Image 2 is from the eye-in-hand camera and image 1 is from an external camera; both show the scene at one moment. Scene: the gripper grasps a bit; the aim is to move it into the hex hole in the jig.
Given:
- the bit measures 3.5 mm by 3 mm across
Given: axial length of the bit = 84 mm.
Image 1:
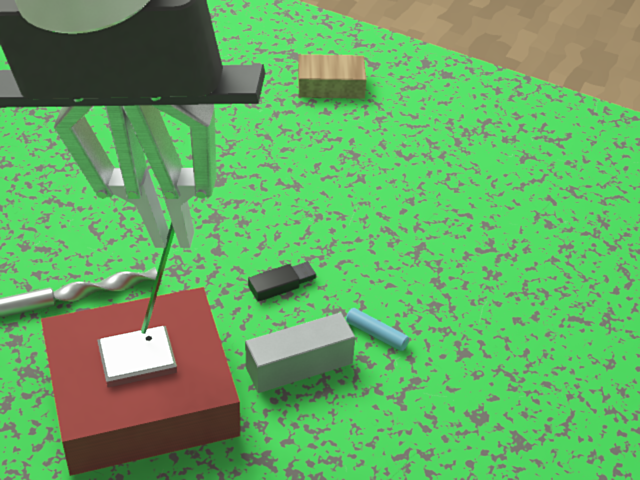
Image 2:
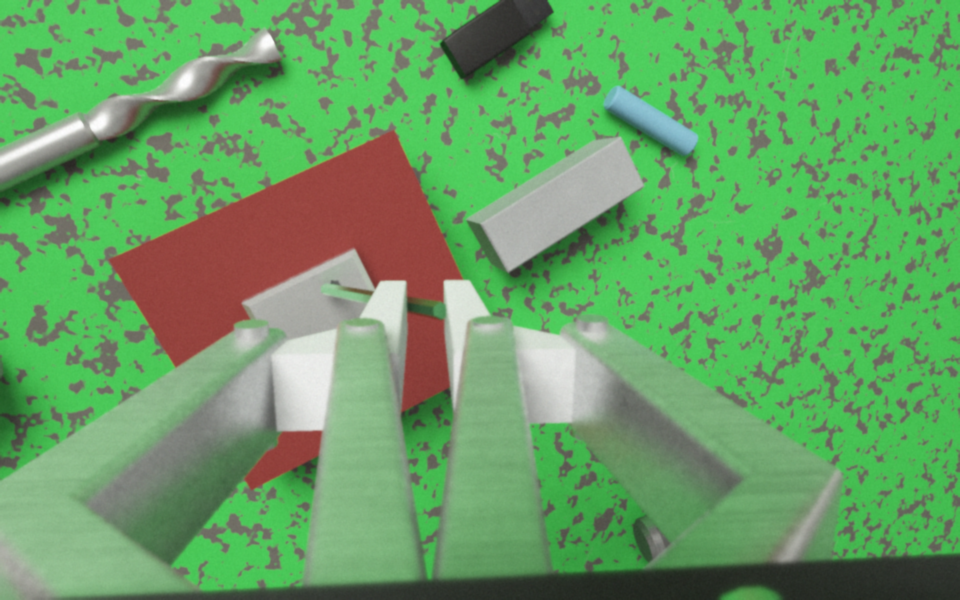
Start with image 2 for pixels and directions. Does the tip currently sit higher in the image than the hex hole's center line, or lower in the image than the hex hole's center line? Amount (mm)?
higher, 0.2 mm
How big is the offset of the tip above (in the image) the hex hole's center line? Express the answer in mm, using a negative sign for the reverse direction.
0.2
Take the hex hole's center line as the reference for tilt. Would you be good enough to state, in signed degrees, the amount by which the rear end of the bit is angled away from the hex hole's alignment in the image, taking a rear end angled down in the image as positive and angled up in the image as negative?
-6°
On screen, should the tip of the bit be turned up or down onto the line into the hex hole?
up
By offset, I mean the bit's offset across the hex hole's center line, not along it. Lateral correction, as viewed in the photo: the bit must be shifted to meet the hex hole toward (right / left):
Right
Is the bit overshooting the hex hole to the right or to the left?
left
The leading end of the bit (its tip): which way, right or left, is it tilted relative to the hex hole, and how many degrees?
Left, 14°
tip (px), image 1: (143, 332)
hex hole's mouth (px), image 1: (148, 338)
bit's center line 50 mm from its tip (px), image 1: (162, 266)
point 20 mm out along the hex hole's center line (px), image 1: (146, 313)
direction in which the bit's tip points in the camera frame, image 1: [-0.29, 0.72, 0.63]
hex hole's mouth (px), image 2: (334, 287)
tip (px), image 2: (325, 289)
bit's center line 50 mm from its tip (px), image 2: (381, 299)
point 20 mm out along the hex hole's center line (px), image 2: (336, 299)
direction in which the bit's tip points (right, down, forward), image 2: [-0.46, -0.06, 0.88]
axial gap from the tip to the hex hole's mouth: 3.9 mm
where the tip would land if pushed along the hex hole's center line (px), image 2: (325, 287)
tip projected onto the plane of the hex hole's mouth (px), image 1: (144, 337)
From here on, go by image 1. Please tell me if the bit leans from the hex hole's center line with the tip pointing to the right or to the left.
left
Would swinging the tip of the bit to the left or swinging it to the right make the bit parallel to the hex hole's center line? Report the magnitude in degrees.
right, 15°
